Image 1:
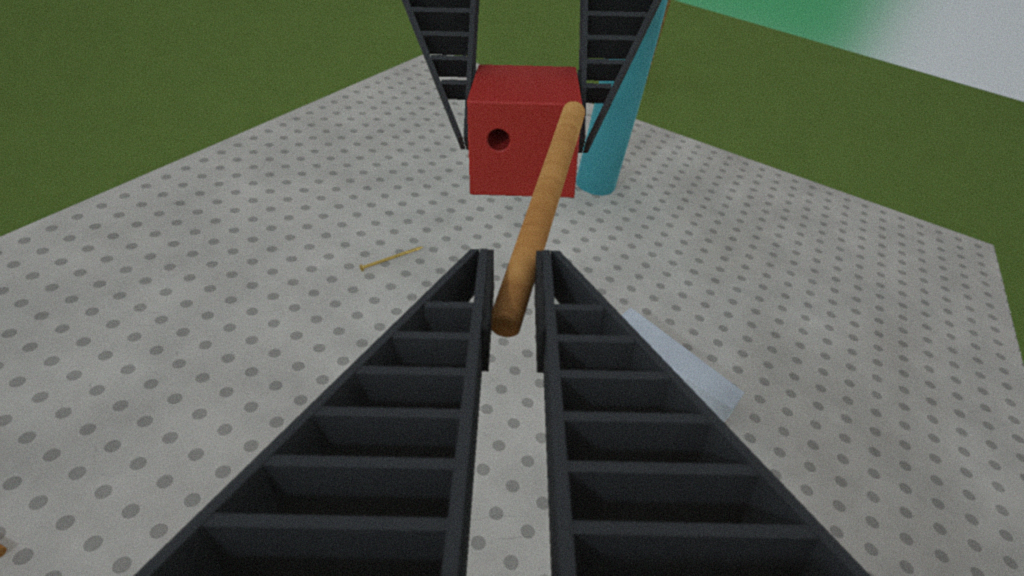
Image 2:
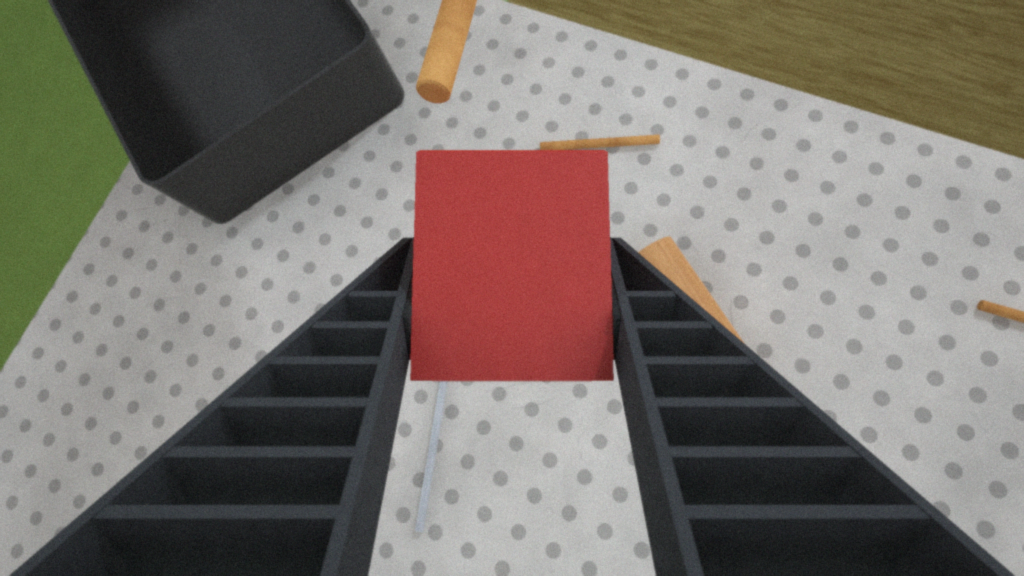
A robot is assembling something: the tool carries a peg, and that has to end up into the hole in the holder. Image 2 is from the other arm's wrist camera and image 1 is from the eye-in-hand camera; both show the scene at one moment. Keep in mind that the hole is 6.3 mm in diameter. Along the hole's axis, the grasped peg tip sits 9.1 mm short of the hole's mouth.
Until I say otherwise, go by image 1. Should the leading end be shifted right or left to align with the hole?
left

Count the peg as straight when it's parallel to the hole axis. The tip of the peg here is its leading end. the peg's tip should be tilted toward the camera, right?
no

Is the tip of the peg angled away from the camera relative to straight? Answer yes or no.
no

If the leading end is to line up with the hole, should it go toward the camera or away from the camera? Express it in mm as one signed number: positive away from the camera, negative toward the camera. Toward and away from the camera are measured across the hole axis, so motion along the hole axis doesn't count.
11.8

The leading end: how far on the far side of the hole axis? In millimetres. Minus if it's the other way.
-11.8

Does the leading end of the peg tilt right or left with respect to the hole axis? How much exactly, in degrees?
right, 11°

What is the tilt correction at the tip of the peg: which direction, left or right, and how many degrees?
Left, 11°

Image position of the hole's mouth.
(498, 140)

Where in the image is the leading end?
(574, 110)

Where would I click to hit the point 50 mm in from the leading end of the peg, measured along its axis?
(533, 236)

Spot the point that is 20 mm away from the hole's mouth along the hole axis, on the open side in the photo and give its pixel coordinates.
(493, 169)

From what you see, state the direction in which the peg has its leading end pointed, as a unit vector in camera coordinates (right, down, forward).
[0.23, -0.70, 0.67]

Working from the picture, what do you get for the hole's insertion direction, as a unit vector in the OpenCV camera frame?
[0.04, -0.57, 0.82]

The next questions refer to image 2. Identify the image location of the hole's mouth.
(550, 172)

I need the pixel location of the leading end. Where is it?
(432, 93)

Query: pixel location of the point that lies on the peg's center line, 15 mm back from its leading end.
(453, 22)

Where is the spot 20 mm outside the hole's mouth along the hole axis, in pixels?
(549, 68)

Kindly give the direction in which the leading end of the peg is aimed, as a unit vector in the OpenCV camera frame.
[-0.19, 0.92, -0.34]

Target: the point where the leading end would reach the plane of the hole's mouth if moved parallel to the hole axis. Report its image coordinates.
(431, 146)

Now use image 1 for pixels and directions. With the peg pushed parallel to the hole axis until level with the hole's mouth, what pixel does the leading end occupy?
(572, 99)

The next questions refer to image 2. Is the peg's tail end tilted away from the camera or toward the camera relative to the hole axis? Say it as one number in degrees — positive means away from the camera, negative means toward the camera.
11

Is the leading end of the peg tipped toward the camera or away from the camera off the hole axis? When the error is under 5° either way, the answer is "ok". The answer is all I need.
toward
